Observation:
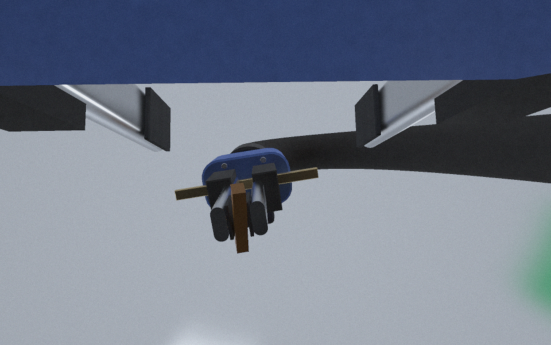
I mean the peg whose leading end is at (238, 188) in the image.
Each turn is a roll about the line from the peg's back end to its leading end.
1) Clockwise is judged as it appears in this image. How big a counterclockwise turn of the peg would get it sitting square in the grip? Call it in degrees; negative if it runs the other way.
-7
